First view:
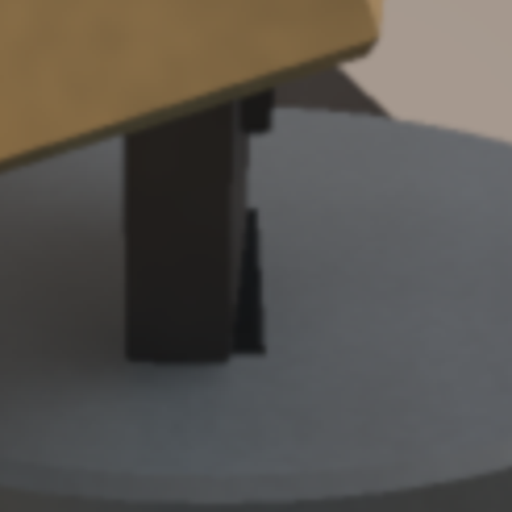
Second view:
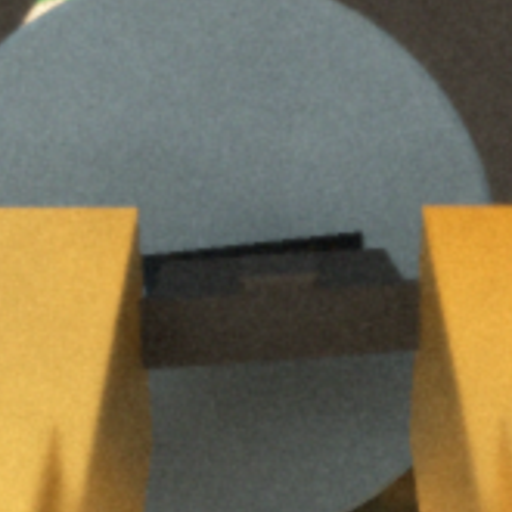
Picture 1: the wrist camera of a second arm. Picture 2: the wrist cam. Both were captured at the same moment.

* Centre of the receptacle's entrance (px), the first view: (211, 273)
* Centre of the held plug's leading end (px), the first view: (193, 277)
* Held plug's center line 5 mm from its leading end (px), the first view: (193, 180)
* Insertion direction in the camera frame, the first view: [-0.02, 0.94, 0.35]
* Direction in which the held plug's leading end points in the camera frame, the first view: [-0.03, 0.92, 0.38]
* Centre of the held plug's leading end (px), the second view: (275, 279)
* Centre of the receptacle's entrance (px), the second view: (255, 270)
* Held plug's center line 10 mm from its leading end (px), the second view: (278, 303)
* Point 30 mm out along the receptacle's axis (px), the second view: (243, 359)
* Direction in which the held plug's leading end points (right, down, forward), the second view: [-0.10, -0.15, 0.98]
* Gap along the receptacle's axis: 0.5 mm
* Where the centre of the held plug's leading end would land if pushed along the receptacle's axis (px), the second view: (275, 278)
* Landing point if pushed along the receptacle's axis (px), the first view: (193, 287)
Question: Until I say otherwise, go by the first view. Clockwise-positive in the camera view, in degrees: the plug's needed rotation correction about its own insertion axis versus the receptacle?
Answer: -3°
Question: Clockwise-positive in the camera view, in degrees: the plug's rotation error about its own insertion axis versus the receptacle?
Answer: 3°
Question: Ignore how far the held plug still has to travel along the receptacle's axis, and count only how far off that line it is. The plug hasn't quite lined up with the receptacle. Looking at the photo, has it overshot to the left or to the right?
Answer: It has overshot to the left.
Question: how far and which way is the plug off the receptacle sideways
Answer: 0.9 mm left
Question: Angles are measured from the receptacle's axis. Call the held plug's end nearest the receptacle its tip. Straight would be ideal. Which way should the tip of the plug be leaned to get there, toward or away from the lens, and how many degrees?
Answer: Toward the lens, 2°
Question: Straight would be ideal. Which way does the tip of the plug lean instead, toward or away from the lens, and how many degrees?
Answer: Away from the lens, 2°
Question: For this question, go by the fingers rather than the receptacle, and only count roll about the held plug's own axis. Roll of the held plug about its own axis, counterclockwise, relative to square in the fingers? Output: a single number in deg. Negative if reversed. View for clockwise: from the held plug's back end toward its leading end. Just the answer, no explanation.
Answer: 3
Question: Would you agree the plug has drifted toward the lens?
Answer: Yes
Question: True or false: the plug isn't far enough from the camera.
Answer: True
